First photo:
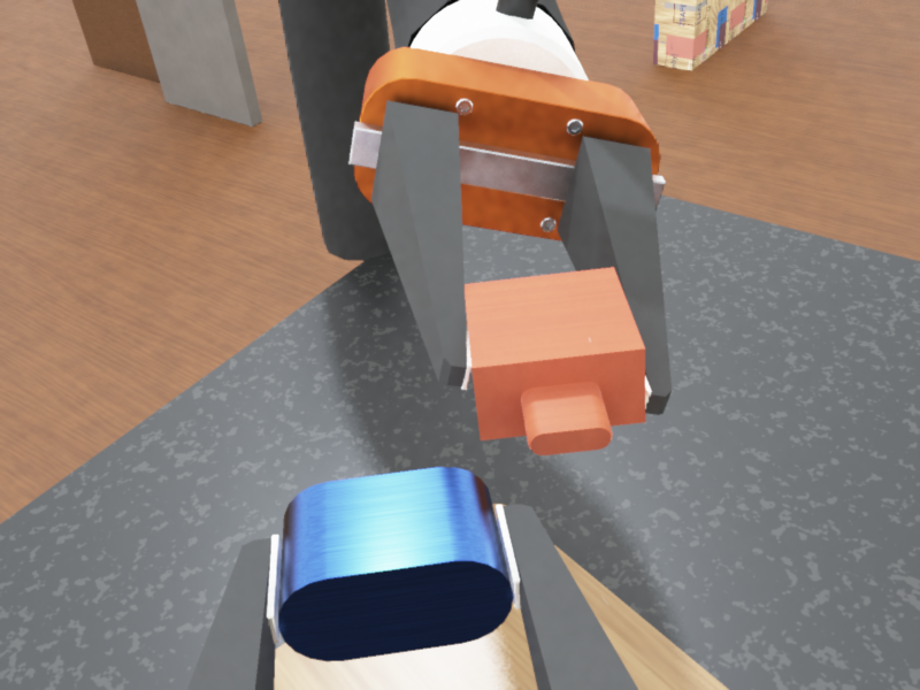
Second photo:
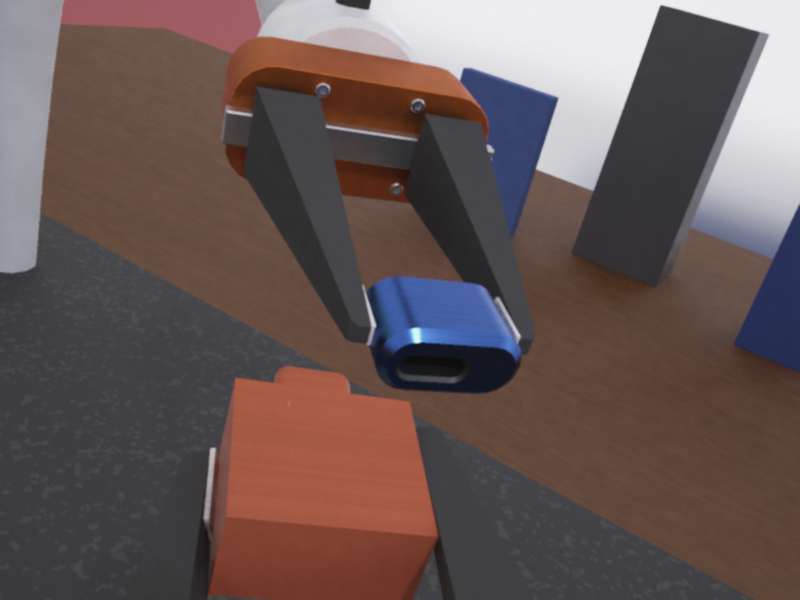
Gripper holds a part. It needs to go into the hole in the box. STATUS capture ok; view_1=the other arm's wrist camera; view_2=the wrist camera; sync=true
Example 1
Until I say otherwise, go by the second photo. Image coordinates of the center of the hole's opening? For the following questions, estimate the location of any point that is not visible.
[433, 369]

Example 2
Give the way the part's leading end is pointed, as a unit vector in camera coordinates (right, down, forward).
[-0.13, -0.53, 0.84]

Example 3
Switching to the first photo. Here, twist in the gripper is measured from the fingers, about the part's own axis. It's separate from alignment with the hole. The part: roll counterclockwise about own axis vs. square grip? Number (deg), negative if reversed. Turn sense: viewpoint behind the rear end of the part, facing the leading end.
-17

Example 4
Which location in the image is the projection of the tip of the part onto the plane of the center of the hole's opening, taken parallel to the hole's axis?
[582, 473]

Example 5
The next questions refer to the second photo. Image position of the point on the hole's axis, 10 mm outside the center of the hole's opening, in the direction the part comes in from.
[444, 397]

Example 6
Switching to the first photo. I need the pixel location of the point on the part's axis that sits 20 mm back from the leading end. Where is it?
[557, 380]

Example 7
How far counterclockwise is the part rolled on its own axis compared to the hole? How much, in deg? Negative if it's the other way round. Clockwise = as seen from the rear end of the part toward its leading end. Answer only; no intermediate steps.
-2

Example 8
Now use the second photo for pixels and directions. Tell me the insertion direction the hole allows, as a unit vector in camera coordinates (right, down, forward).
[-0.21, -0.55, 0.81]

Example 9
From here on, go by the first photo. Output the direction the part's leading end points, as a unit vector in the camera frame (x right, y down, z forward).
[0.04, 0.53, -0.85]

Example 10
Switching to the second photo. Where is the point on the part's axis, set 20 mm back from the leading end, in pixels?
[315, 445]

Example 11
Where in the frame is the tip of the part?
[311, 379]

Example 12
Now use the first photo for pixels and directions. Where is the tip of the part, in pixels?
[570, 441]

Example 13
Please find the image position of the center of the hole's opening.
[414, 505]

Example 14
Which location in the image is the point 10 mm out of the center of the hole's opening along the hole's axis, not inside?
[410, 469]

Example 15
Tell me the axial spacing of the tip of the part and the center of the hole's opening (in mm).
9.2

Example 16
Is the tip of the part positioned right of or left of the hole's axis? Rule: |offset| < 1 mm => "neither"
right

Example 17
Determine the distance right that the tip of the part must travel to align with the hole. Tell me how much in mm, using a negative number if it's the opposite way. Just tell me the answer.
-29.7

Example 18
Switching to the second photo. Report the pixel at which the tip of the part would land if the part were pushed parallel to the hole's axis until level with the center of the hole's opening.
[306, 353]
